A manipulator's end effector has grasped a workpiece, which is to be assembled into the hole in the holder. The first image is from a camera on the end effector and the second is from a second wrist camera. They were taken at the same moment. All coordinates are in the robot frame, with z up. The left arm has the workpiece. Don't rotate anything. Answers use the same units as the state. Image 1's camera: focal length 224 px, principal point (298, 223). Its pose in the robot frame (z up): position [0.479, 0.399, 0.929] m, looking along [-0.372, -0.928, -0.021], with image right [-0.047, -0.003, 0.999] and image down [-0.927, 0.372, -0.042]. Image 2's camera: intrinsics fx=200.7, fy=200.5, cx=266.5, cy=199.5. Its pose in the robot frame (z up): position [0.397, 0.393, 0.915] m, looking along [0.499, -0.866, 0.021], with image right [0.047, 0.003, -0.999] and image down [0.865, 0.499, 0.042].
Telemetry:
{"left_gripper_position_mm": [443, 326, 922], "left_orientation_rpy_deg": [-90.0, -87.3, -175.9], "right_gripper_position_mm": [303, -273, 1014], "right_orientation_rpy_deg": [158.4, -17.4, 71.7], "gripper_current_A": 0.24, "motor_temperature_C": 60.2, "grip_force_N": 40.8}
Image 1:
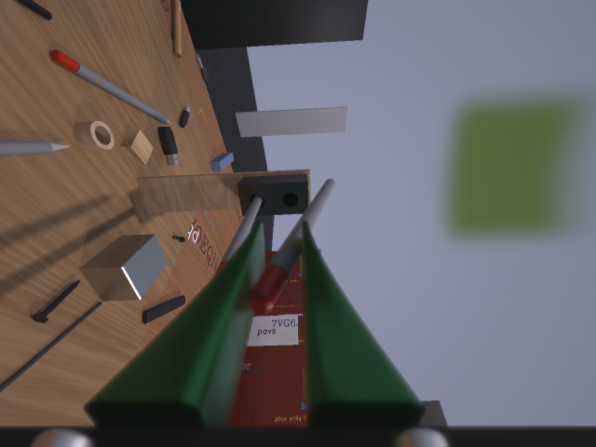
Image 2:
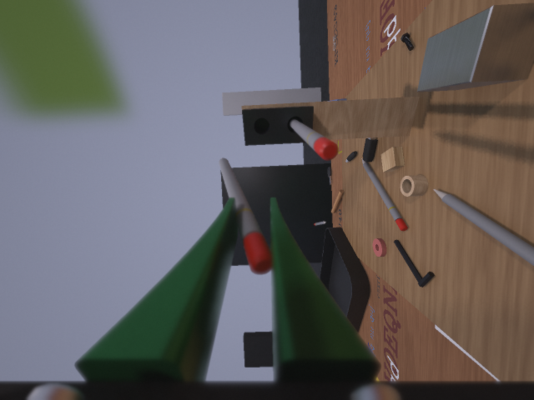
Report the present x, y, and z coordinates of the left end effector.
[443, 326, 922]
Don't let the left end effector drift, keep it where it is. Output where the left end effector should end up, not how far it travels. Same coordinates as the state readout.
[443, 326, 922]
